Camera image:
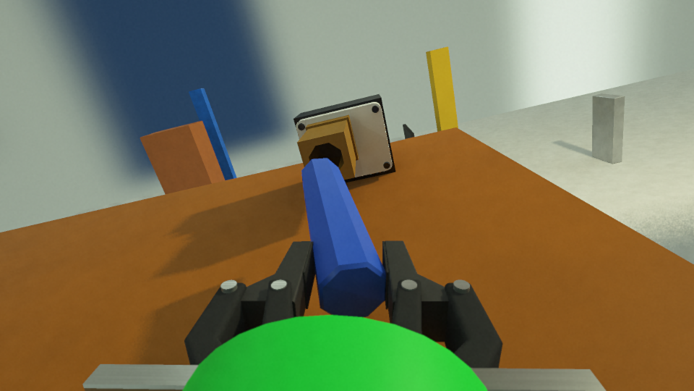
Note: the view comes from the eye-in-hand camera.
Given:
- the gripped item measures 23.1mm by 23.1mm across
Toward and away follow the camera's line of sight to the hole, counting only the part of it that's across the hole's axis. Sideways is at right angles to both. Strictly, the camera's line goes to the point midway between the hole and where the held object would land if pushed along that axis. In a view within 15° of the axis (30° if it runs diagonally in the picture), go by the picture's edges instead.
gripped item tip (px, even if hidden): [320, 175]
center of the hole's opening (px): [326, 160]
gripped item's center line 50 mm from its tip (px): [330, 210]
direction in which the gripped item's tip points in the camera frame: [-0.17, -0.40, 0.90]
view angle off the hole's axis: 16 degrees
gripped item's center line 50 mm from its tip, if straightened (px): [309, 205]
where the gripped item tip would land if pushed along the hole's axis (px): [326, 158]
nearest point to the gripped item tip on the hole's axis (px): [320, 177]
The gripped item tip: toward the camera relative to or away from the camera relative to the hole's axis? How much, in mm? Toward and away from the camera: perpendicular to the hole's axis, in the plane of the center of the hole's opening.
toward, 1.0 mm
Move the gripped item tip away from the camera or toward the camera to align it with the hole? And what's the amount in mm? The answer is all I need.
away, 1.0 mm
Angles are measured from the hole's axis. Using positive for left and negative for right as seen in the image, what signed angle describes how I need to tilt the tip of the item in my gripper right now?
-12°
